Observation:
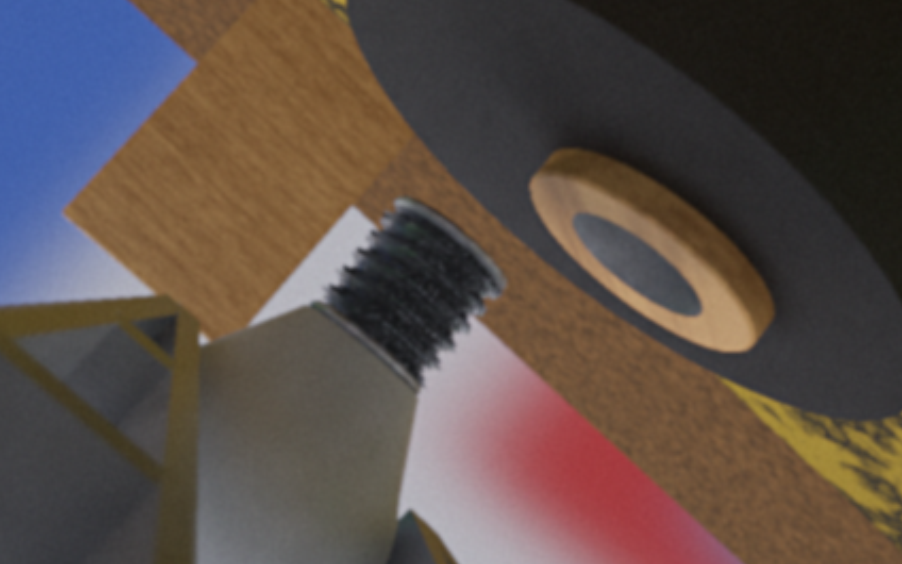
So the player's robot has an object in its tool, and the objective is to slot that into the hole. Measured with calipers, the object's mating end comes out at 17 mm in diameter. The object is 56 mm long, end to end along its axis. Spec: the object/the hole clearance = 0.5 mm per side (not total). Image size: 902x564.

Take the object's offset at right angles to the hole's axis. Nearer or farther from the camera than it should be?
farther

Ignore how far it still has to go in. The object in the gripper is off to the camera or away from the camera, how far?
Away from the camera, 4 mm.

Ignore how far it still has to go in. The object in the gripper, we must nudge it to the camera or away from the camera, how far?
To the camera, 4 mm.

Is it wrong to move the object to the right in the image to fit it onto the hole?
No

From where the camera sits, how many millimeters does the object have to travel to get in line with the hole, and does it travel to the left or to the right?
18 mm, to the right

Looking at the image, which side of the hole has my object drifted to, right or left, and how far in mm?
Left, 18 mm
